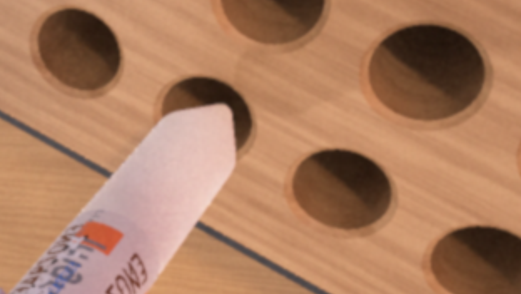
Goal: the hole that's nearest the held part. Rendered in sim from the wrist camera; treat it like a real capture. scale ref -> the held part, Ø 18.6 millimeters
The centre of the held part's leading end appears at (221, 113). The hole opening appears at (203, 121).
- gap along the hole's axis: 6 mm
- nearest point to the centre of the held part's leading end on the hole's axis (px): (195, 133)

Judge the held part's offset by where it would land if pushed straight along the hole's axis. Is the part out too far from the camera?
No

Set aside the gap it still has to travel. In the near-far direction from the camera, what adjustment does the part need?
Move it farther from the camera.

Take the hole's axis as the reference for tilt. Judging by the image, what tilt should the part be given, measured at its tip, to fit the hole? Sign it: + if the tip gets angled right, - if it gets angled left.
-3.8°

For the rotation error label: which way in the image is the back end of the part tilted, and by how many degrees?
Left, 3.8°
